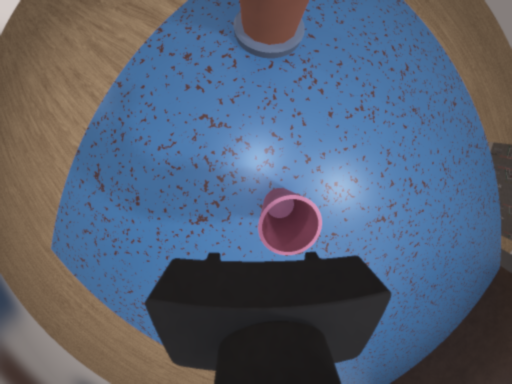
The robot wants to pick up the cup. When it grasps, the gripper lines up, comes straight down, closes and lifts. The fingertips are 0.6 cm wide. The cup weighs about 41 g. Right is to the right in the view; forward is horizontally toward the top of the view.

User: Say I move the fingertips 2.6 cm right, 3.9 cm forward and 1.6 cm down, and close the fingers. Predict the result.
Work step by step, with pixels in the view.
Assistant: Open fingertips: (251, 207) and (331, 207)
Their height above the table: 8.5 cm
Way in: clear.
Between the pads: nothing. They close 0.8 cm short of it.
Answer: The fingers miss it, and close on air.

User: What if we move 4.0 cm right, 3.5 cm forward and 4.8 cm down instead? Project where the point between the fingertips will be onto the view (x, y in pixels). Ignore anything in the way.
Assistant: (299, 201)

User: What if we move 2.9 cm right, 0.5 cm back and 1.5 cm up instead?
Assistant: (300, 271)
